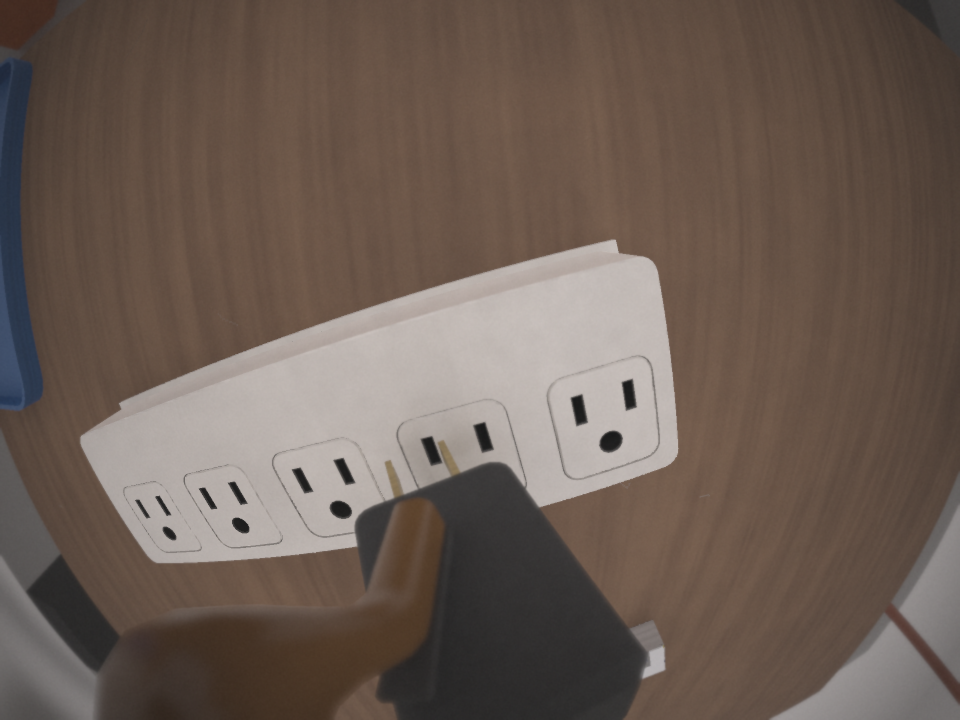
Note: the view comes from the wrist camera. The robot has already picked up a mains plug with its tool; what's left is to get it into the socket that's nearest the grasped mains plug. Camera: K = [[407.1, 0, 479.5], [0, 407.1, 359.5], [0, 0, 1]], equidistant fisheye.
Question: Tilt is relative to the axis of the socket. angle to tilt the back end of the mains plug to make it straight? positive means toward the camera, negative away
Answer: +4°

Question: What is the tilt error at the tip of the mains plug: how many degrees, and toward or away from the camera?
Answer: 4° toward the camera

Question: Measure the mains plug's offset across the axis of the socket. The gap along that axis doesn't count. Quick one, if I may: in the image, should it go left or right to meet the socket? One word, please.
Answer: right

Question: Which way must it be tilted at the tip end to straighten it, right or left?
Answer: right

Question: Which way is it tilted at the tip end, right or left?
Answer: left

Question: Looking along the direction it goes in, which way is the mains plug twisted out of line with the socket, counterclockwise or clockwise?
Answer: It's twisted 2° clockwise out of line.

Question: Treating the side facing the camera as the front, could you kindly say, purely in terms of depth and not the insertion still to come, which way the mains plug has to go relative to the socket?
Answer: Toward the front

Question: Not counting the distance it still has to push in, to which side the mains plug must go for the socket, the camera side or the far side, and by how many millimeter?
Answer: To the camera side, 2.9 mm.

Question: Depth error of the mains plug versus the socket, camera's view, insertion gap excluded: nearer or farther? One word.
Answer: farther
